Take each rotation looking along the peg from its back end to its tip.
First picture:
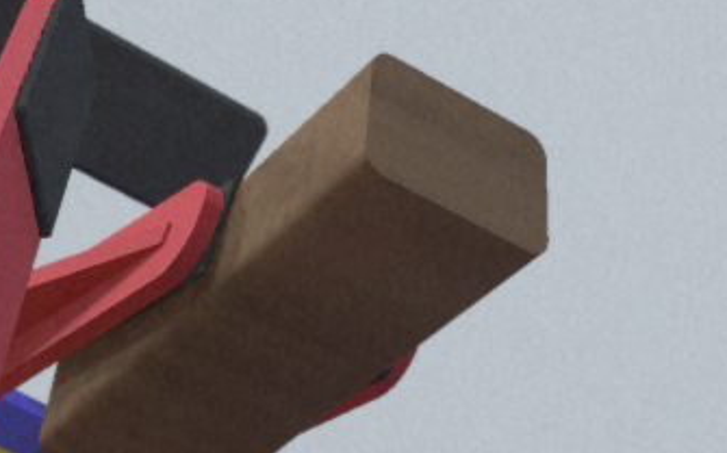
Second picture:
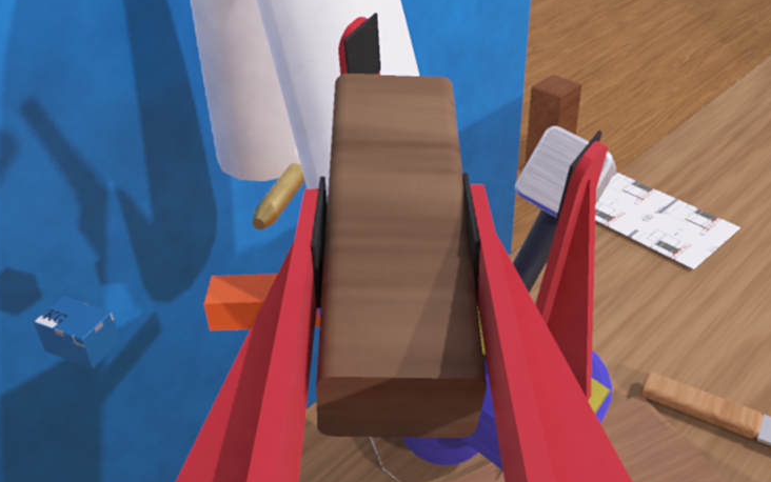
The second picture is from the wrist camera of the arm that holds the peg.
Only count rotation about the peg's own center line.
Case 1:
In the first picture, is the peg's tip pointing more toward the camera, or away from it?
Toward
